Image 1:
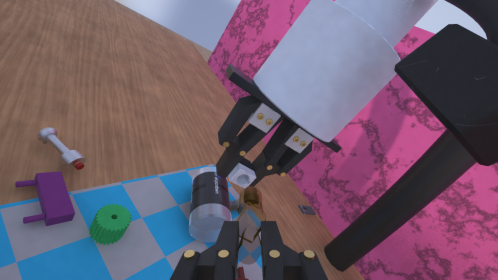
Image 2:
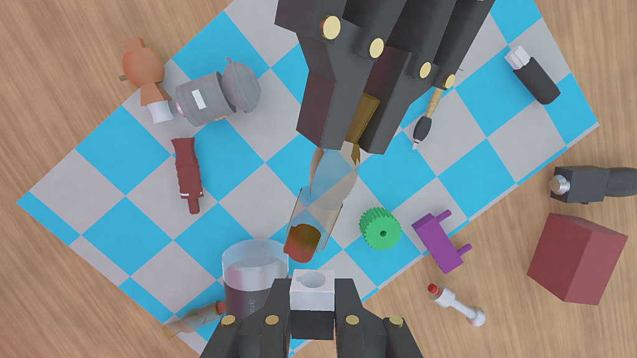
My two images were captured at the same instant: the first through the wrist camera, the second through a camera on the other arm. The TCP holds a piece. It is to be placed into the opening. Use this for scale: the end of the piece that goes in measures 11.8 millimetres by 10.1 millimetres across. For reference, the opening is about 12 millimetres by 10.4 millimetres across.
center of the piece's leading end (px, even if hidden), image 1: (250, 191)
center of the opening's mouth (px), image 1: (243, 179)
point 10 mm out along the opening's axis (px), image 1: (245, 187)
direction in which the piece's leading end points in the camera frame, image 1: [0.02, -0.26, 0.97]
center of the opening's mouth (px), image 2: (313, 279)
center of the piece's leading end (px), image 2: (299, 254)
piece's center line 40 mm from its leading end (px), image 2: (334, 163)
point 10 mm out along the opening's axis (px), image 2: (312, 257)
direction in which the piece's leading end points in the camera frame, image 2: [-0.32, 0.87, 0.37]
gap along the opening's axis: 11 mm
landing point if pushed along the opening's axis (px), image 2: (300, 278)
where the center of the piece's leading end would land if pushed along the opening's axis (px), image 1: (247, 182)
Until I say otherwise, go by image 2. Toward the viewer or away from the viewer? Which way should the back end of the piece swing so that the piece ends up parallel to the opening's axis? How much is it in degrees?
away, 6 deg
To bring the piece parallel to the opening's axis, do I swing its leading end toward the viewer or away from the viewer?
toward
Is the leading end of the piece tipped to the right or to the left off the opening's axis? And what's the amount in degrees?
left, 19 deg
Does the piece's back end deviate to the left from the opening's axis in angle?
no
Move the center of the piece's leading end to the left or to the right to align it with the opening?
right
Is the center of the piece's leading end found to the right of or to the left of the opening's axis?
left
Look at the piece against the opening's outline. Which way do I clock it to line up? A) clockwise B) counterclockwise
A
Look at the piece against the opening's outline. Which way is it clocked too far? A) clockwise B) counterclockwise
B
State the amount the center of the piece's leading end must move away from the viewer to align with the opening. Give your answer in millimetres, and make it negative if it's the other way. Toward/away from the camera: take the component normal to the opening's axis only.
-1
